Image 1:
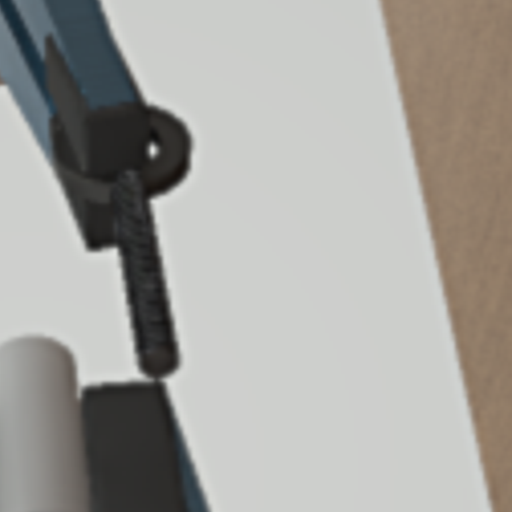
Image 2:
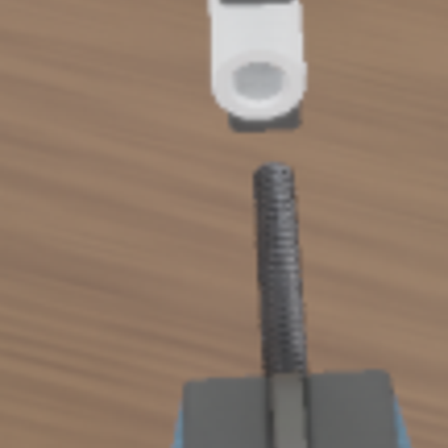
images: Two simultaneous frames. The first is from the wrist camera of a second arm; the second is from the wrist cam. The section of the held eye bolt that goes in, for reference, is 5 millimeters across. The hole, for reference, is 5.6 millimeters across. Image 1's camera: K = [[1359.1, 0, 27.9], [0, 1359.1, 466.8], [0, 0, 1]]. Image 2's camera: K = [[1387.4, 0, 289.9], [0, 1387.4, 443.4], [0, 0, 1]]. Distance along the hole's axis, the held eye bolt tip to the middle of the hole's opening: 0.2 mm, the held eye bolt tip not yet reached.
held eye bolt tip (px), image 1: (159, 364)
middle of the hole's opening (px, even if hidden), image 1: (30, 369)
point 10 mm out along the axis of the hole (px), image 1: (25, 306)
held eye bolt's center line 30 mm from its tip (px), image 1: (129, 194)
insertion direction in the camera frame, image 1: [0.05, 0.75, -0.65]
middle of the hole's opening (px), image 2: (258, 85)
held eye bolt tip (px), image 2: (273, 175)
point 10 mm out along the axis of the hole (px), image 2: (262, 154)
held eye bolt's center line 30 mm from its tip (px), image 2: (286, 388)
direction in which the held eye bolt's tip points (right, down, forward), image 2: [-0.05, -0.85, 0.53]
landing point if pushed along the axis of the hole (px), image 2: (273, 174)
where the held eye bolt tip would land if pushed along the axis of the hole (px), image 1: (159, 365)
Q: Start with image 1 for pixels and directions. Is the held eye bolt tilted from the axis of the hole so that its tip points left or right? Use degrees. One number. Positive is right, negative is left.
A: 0
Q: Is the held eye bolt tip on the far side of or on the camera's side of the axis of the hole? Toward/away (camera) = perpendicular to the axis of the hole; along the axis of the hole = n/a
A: far side
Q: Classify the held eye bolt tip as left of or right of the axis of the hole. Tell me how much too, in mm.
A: right, 14 mm
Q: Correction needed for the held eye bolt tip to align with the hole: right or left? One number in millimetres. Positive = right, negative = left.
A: -14
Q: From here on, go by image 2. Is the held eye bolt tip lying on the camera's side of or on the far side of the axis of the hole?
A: far side
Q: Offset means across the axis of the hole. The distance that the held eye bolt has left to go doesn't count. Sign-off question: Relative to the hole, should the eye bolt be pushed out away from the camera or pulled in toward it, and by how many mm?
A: In toward the camera, 14 mm
